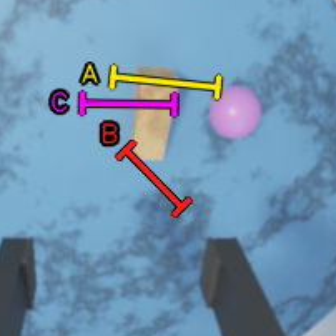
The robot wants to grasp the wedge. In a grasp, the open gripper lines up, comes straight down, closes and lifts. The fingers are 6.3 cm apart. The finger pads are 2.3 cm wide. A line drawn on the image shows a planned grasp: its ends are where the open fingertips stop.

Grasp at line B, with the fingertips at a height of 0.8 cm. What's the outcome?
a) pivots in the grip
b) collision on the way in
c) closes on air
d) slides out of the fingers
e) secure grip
b
